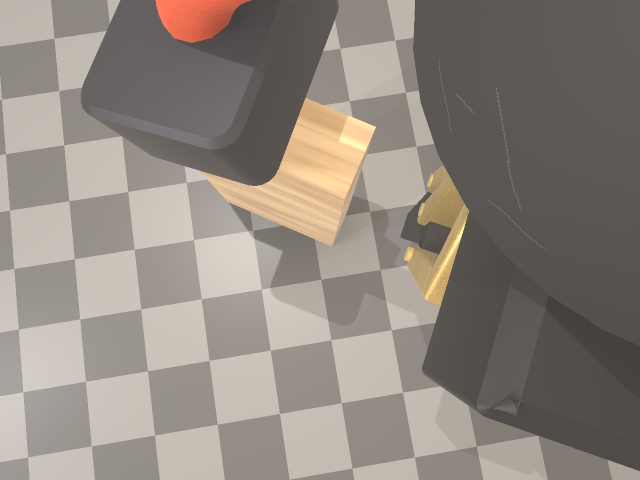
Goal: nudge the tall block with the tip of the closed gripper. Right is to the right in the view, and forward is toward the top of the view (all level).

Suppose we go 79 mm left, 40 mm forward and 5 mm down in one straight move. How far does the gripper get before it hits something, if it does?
About 24 mm
